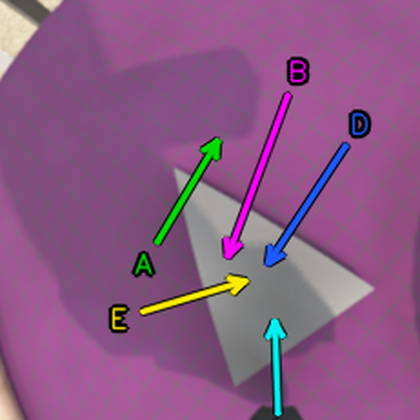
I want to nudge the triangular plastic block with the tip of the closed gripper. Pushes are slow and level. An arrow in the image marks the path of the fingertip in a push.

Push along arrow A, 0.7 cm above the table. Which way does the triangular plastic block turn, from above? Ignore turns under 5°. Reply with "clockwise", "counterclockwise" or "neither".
clockwise
